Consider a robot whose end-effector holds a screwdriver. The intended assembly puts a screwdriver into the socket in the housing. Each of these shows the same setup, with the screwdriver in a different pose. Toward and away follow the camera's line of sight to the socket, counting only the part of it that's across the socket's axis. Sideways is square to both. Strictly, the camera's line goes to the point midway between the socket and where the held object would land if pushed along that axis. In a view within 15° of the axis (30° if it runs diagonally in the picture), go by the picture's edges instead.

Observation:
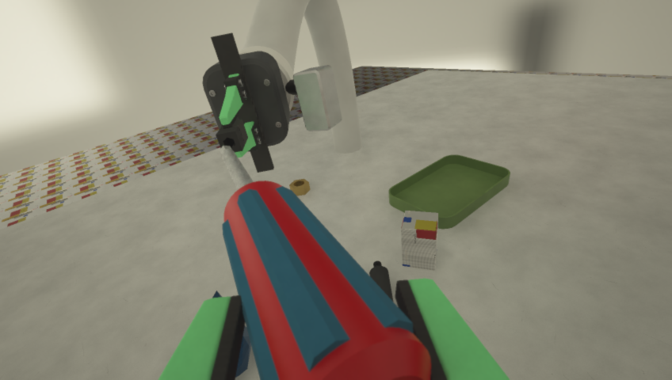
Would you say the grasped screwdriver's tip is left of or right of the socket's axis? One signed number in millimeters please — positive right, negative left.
0
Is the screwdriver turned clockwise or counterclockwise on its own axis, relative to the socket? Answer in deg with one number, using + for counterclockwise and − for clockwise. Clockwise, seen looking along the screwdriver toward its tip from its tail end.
6
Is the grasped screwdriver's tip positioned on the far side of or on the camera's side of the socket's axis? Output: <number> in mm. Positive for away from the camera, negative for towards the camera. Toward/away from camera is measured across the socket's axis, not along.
-1
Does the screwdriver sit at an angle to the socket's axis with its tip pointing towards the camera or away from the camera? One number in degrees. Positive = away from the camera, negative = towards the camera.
18
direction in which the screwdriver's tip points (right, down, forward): [-0.43, -0.34, 0.84]
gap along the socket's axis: 14 mm

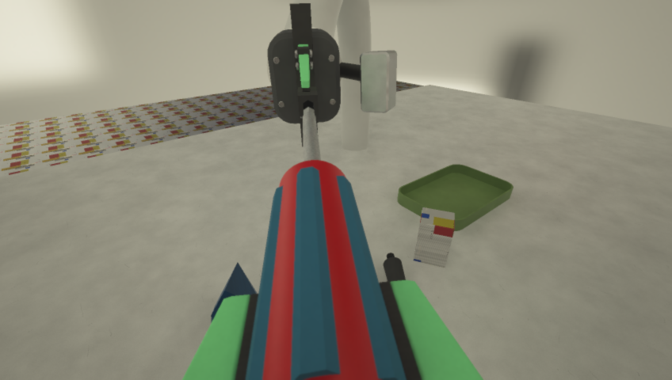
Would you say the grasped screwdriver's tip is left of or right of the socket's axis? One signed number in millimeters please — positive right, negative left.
0
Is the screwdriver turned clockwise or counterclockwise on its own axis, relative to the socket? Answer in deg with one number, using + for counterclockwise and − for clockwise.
0
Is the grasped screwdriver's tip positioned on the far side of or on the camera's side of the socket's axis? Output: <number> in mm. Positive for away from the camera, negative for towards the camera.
0
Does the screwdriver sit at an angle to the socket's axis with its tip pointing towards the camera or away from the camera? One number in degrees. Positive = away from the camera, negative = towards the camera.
0
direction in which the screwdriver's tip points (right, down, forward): [-0.10, -0.51, 0.86]
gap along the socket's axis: 14 mm

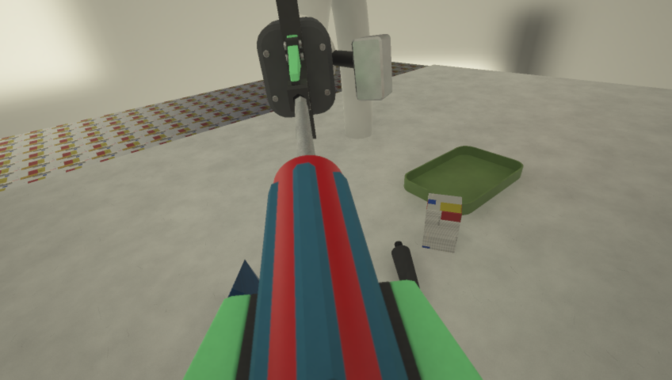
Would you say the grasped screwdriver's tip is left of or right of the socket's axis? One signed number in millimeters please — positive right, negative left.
1
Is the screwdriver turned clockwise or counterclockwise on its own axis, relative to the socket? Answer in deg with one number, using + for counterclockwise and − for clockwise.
-5
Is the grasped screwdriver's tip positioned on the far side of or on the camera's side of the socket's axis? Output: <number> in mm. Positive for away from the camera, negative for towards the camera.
-2
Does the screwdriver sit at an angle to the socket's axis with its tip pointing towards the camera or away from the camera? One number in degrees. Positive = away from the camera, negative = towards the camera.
-1
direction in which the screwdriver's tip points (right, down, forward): [-0.13, -0.55, 0.83]
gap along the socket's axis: 12 mm

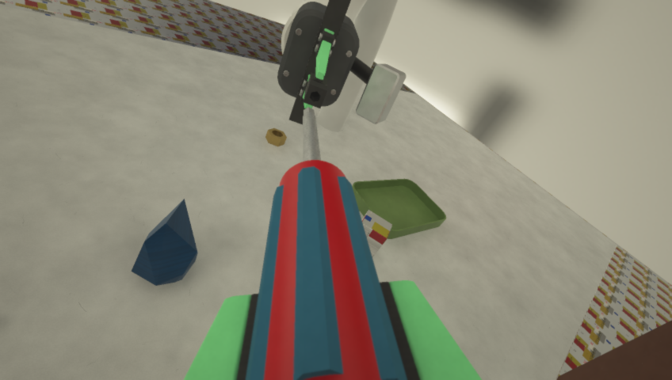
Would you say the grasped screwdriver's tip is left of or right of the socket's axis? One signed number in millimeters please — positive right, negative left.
-3
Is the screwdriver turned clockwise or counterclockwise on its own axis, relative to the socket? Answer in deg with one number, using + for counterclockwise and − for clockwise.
21
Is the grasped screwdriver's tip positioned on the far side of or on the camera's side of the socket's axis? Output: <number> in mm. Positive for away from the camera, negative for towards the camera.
-1
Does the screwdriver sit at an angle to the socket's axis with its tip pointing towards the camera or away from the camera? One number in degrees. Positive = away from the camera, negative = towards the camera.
8
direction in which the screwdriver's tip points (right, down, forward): [-0.10, -0.51, 0.86]
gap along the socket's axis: 28 mm

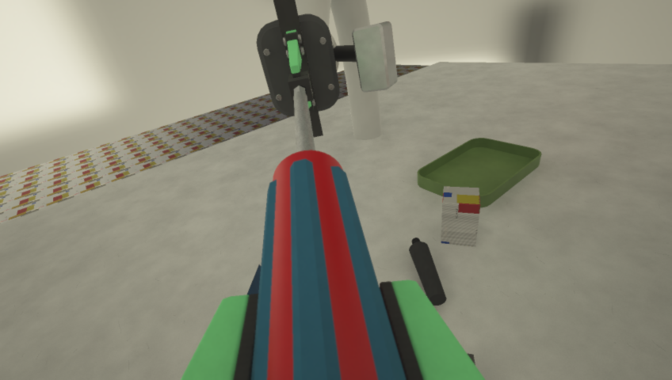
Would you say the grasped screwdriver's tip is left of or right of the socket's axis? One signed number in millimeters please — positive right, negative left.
0
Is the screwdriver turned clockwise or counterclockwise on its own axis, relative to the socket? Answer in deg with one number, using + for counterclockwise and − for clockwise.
-6
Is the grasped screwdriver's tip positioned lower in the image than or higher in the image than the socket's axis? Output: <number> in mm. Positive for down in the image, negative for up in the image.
-2
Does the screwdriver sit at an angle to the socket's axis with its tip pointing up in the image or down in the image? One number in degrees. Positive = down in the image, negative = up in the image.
-5
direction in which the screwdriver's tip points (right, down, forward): [-0.13, -0.58, 0.80]
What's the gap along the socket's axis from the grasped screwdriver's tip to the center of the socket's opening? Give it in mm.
Hard to tell from nearly end-on: probably 3 to 22 mm. A side view would settle it.

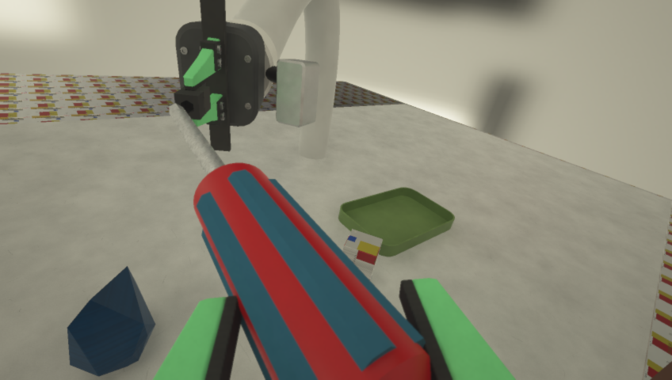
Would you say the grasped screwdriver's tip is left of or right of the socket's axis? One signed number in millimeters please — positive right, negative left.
-1
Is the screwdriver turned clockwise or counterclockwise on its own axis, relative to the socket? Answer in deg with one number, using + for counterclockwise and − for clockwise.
-5
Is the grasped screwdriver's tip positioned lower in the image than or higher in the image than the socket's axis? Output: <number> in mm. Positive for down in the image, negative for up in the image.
-2
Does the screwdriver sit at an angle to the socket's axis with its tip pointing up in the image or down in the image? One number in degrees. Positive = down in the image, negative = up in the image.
-4
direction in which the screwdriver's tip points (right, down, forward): [-0.56, -0.48, 0.68]
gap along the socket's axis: 12 mm

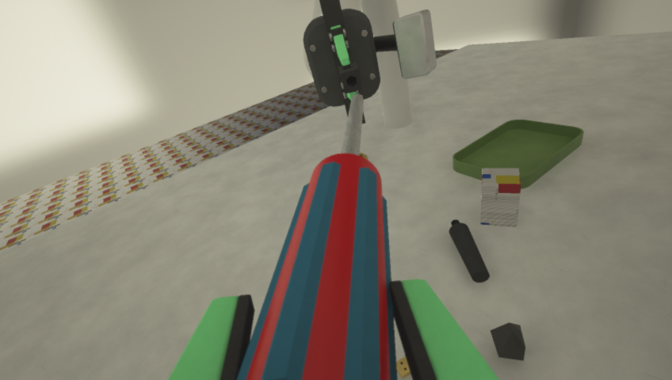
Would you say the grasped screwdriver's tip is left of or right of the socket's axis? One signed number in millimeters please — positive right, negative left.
1
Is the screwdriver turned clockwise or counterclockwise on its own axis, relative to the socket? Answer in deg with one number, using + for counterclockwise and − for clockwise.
0
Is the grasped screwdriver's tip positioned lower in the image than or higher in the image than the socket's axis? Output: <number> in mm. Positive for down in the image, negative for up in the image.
3
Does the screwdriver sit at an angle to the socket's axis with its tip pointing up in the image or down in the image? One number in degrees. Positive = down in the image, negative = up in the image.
-2
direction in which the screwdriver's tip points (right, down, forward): [0.10, -0.56, 0.82]
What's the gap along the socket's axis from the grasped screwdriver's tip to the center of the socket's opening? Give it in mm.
Hard to tell from nearly end-on: probably 22 to 44 mm. A side view would settle it.

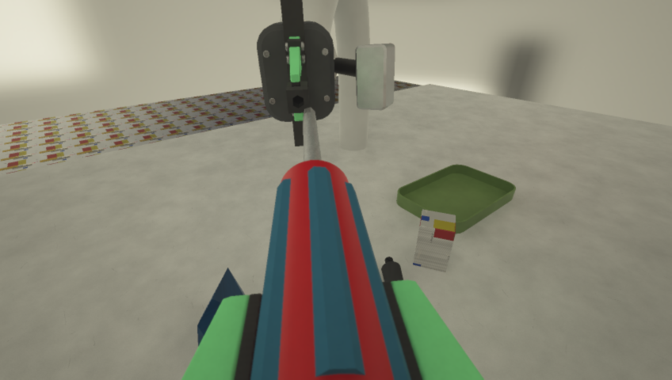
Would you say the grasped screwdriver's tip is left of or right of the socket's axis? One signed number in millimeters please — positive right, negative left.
6
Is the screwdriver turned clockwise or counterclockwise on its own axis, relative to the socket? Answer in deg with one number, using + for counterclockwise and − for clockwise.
-16
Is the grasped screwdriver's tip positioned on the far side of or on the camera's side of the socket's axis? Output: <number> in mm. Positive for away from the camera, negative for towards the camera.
6
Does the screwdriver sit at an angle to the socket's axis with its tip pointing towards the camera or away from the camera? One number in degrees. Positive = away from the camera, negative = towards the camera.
0
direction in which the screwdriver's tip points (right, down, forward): [-0.10, -0.51, 0.86]
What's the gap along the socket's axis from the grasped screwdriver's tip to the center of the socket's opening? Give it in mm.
Hard to tell from nearly end-on: probably 0 to 14 mm. A side view would settle it.
